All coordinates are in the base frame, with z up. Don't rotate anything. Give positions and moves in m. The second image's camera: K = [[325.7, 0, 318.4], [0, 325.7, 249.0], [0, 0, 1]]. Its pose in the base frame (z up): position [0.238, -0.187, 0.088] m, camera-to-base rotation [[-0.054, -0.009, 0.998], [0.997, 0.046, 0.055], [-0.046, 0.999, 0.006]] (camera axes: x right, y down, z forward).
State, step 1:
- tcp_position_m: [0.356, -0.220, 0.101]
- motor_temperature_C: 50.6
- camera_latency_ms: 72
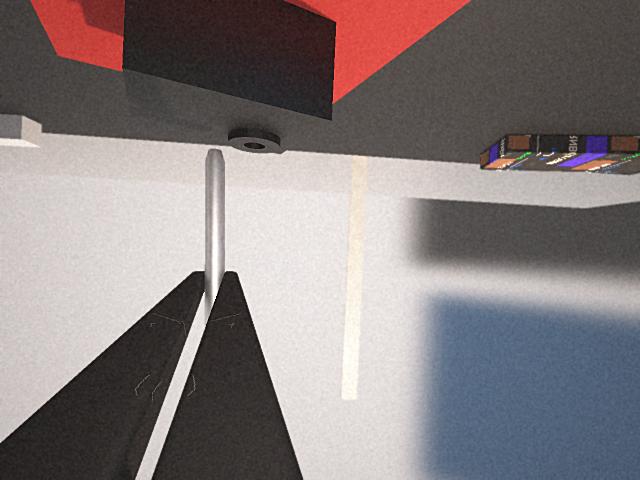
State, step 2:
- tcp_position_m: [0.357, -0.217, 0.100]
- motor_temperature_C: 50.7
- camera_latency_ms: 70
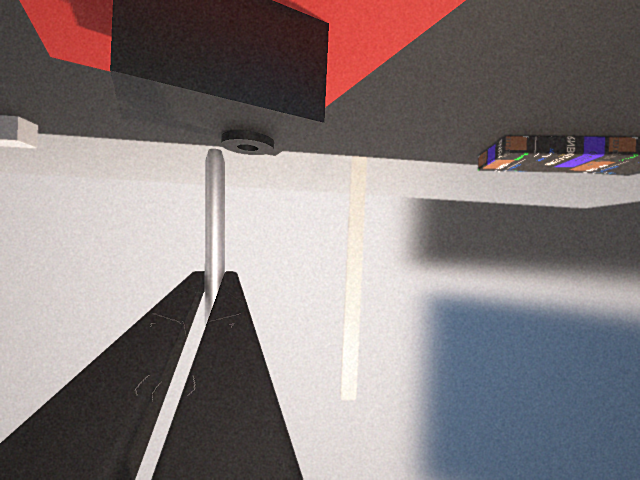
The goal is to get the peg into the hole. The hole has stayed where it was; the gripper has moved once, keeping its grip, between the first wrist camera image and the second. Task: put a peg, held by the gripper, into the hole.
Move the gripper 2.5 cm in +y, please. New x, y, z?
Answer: [0.357, -0.192, 0.100]
